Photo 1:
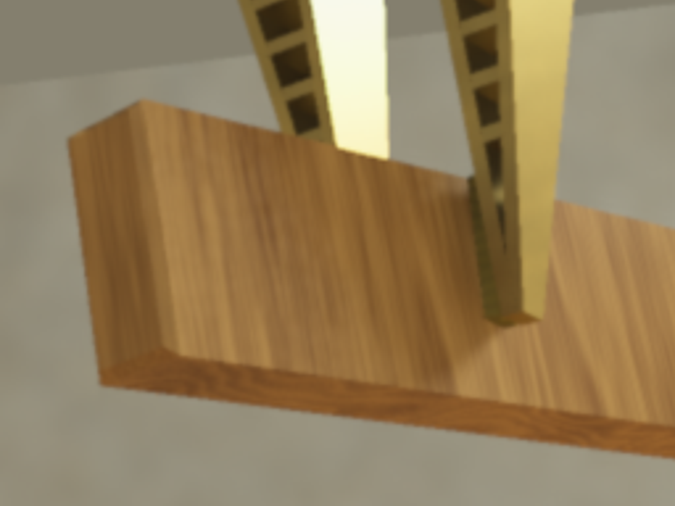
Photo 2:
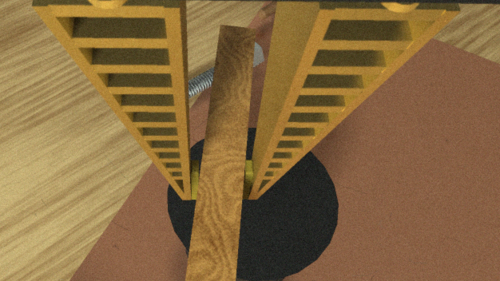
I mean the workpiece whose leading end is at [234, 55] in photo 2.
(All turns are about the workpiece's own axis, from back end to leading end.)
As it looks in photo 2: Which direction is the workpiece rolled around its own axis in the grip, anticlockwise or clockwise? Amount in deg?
2 degrees clockwise
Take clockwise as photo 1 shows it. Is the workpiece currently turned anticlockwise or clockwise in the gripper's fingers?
Anticlockwise
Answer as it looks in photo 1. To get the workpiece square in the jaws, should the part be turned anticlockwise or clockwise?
Clockwise
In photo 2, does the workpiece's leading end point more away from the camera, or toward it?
Away
